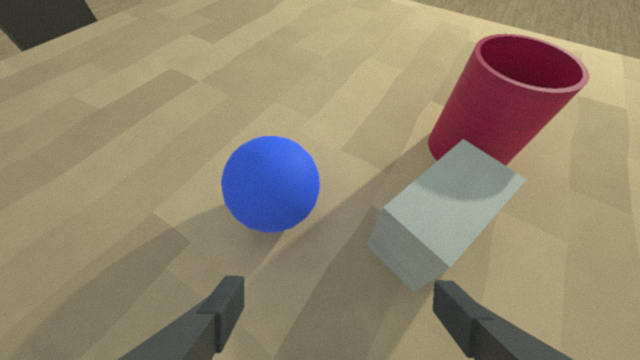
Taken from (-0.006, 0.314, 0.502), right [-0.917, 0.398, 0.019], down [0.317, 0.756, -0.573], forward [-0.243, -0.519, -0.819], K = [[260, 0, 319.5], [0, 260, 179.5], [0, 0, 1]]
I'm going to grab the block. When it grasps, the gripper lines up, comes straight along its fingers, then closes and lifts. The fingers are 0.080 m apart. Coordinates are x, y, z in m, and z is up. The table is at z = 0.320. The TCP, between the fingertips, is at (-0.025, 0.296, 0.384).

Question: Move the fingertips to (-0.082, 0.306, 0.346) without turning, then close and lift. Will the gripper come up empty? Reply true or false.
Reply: true

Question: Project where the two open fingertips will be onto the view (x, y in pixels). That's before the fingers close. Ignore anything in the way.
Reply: (361, 282) and (499, 285)

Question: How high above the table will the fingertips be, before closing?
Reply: 0.026 m

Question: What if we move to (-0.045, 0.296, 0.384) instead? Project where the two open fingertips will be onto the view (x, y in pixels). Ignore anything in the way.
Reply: (289, 272) and (469, 276)
